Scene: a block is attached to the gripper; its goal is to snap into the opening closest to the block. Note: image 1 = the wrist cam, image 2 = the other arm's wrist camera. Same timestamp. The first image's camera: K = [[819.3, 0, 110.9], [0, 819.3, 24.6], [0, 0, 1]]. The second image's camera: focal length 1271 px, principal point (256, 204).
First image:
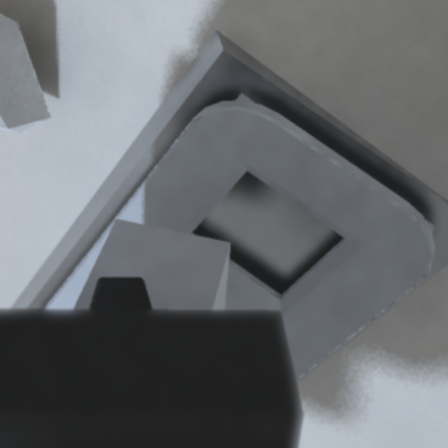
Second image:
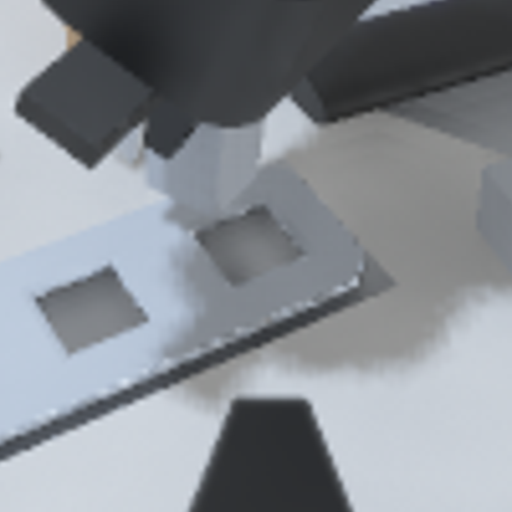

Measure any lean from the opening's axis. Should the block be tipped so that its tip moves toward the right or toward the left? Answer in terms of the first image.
Its tip should move toward the right.

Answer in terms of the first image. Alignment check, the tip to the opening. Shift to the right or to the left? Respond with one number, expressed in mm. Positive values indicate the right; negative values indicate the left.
11

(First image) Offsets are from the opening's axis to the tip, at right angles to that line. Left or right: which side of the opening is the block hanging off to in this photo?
left

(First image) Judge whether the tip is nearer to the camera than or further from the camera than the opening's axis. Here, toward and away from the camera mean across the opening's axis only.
further

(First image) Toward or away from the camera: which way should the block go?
Toward the camera

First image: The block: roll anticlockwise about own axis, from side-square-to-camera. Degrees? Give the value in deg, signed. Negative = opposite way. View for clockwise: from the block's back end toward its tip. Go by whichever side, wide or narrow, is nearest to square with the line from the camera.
12

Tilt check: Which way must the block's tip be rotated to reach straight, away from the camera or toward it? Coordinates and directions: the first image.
The tip must be rotated 3° toward the camera.

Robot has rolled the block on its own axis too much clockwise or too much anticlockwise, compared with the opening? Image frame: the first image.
anticlockwise

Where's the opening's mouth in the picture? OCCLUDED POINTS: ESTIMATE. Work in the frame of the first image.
(262, 242)

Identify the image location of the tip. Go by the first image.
(170, 273)

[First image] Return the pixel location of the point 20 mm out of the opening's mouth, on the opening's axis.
(232, 338)

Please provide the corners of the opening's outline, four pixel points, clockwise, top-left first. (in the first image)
(245, 174), (345, 244), (278, 304), (186, 240)

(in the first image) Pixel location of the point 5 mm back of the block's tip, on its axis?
(162, 296)

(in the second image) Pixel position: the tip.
(201, 181)

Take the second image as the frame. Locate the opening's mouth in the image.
(248, 240)

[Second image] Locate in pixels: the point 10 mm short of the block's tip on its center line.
(205, 145)

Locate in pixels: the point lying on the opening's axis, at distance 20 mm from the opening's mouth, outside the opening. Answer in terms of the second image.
(250, 170)

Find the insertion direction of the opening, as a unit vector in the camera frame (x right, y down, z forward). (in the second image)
[-0.02, 0.72, 0.70]

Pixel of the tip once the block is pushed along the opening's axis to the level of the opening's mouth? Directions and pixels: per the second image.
(202, 220)

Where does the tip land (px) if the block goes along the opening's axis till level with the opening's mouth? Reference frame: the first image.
(191, 225)

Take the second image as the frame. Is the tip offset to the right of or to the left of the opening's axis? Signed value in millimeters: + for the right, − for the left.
-10

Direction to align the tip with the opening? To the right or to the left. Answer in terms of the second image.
right
